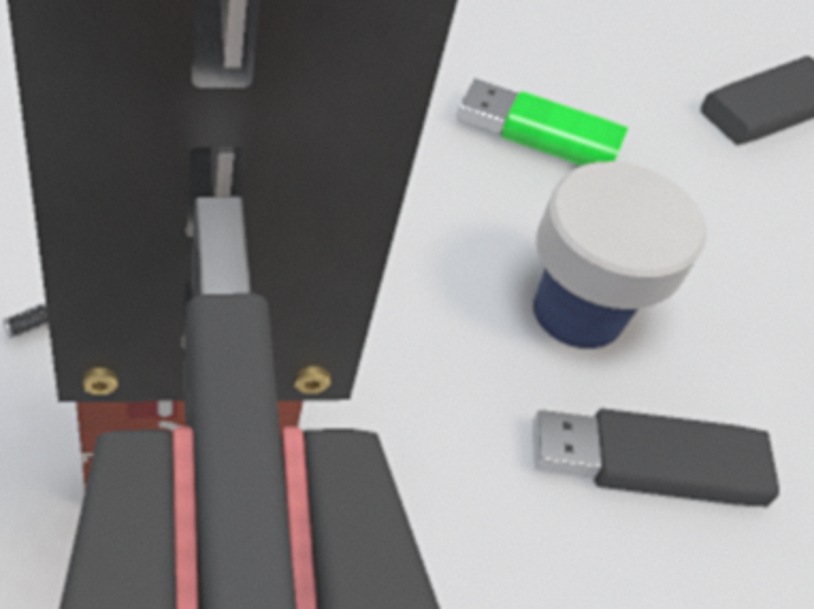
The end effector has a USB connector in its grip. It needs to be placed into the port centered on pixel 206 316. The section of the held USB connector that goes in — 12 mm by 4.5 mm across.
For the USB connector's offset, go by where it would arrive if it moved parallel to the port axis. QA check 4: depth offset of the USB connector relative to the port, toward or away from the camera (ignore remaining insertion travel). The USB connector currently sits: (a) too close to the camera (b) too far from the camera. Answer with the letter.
a
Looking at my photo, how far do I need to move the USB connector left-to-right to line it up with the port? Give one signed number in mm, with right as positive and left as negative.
-1.4 mm
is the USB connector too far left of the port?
no
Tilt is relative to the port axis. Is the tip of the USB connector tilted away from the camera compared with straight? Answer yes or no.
no
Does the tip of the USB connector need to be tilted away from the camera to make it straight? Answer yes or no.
yes
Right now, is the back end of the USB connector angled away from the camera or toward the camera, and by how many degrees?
Away from the camera, 5 degrees
